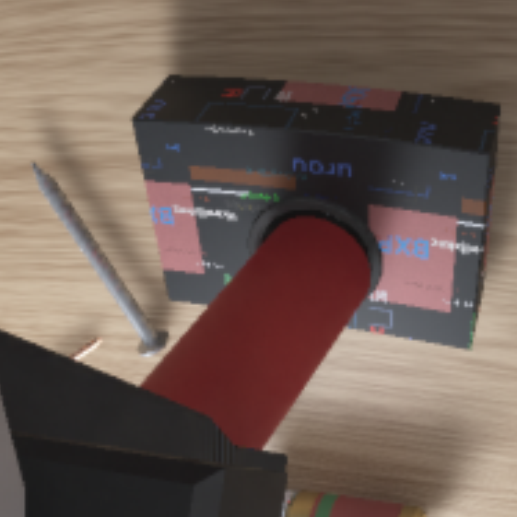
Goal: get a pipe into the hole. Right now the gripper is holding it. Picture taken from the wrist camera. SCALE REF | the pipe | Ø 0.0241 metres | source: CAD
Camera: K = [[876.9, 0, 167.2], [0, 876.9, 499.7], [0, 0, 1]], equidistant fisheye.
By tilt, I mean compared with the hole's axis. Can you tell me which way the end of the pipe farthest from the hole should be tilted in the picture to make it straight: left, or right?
Right

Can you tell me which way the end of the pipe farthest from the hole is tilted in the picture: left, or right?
Left

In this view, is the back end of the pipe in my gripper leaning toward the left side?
Yes

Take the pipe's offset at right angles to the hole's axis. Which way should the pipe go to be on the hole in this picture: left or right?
left

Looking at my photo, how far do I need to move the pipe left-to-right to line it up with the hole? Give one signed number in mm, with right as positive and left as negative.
-1.6 mm
